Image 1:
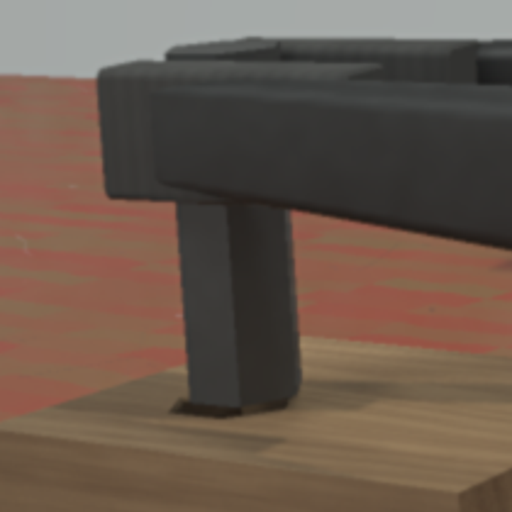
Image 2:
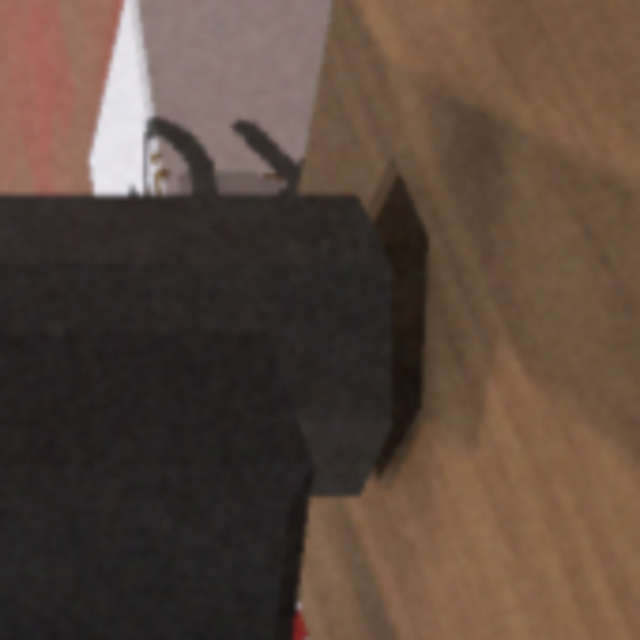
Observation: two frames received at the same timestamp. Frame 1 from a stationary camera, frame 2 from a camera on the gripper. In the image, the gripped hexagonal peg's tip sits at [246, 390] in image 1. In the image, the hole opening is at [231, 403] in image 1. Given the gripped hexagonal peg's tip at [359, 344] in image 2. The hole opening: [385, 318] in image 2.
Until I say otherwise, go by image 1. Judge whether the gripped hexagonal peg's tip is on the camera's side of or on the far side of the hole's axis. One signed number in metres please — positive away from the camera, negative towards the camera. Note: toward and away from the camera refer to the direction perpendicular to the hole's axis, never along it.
-0.0019
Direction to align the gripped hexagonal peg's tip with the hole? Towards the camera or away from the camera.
away
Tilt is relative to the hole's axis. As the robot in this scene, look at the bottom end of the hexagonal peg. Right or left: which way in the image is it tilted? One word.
right
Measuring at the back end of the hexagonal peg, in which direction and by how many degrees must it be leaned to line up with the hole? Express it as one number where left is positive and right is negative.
-1.8°
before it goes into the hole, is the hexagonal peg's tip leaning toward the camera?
no
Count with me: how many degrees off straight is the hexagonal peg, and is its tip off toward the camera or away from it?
2.0 degrees, away from the camera.
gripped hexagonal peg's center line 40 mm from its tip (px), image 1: [227, 111]
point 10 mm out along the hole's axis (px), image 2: [213, 311]
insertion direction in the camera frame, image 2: [1.00, 0.04, 0.03]
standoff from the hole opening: 0.0021 m
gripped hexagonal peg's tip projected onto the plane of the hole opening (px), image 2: [396, 346]
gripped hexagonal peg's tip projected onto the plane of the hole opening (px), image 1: [247, 405]
